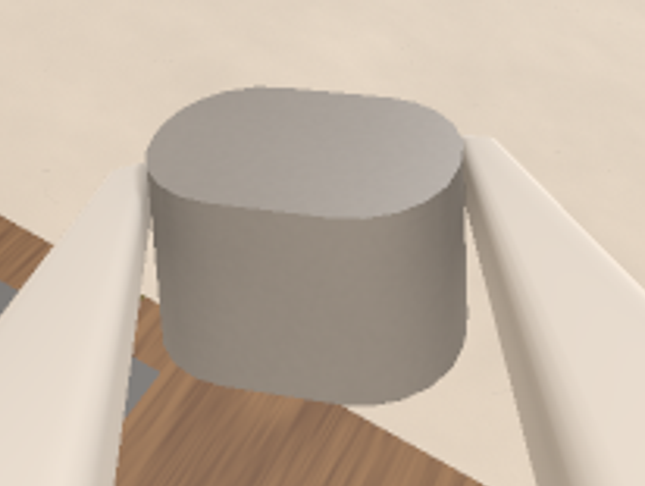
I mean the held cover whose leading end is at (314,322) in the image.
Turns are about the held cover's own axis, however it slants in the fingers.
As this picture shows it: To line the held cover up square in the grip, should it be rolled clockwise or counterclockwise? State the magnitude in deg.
counterclockwise, 20 degrees
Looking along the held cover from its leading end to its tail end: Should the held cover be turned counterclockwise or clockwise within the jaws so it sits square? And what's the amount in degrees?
clockwise, 20 degrees
